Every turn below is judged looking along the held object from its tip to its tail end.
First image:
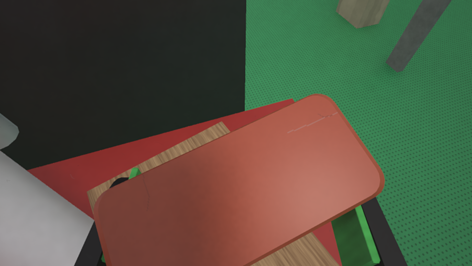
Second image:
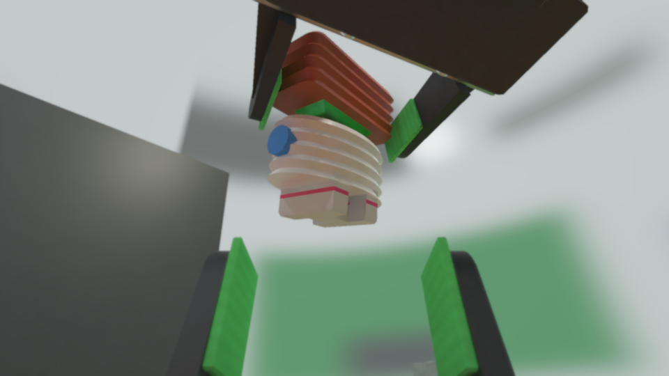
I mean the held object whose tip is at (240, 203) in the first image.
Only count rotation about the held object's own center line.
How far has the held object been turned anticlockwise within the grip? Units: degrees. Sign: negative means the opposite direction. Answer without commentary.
-26
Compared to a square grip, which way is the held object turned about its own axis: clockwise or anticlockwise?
Clockwise
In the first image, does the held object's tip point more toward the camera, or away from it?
Away
